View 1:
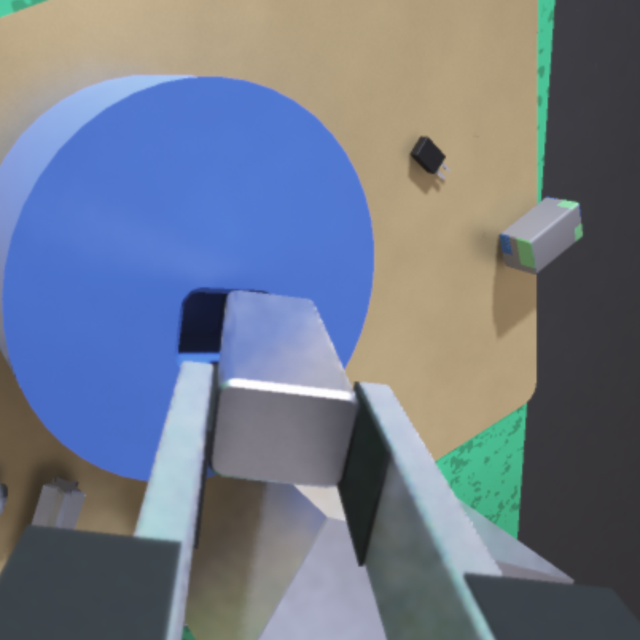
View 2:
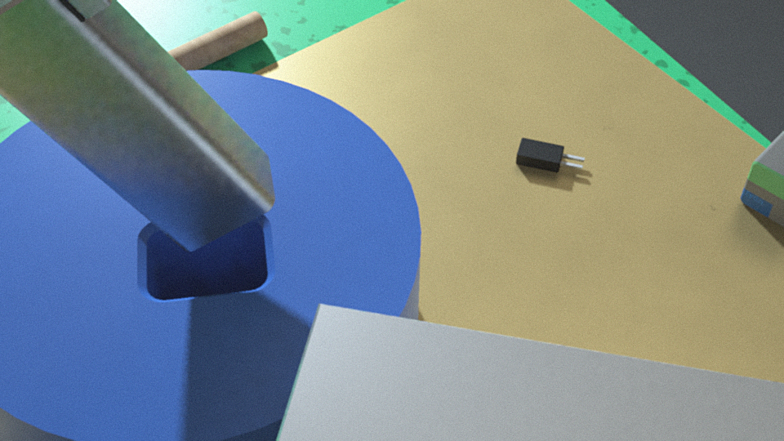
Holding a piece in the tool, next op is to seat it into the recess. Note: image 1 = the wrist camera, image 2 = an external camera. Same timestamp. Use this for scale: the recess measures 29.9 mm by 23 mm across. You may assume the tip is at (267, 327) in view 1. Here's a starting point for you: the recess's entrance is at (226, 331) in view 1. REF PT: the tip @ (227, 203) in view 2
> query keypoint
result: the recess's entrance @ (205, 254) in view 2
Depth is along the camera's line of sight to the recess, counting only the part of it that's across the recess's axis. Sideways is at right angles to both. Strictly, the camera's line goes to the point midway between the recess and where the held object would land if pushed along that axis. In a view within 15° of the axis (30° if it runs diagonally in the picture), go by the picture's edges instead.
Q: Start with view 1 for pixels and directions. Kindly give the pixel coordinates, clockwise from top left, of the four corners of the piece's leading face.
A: (229, 291), (314, 301), (304, 361), (222, 351)

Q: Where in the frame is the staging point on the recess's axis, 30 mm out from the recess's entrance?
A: (274, 364)

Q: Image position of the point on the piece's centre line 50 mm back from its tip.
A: (275, 382)

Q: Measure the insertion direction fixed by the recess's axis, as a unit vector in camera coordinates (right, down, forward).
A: [-0.46, -0.44, 0.77]

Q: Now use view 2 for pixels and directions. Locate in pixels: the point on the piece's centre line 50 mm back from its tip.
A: (95, 79)

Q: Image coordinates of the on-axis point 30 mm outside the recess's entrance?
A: (190, 172)

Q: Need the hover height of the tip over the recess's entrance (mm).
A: 12.1 mm

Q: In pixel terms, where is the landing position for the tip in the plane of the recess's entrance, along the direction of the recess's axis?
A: (232, 234)

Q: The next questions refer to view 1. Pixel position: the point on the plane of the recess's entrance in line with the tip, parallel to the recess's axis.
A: (248, 315)

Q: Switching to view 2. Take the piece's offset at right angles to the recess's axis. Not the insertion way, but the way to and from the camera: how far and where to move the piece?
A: 4.8 mm closer to the camera

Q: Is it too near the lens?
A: No

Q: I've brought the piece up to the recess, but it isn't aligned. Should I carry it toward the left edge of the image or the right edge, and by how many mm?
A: The left edge, 7.5 mm

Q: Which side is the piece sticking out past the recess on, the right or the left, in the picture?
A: right

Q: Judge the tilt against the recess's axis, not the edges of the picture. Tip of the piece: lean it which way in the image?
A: Left

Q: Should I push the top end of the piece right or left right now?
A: Right

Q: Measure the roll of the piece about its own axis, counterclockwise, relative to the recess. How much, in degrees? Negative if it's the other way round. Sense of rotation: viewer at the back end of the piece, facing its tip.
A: 2

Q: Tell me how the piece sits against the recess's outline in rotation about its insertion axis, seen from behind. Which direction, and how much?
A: Counterclockwise, 2 degrees

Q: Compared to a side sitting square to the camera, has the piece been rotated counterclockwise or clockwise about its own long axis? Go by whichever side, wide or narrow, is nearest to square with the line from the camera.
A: Clockwise
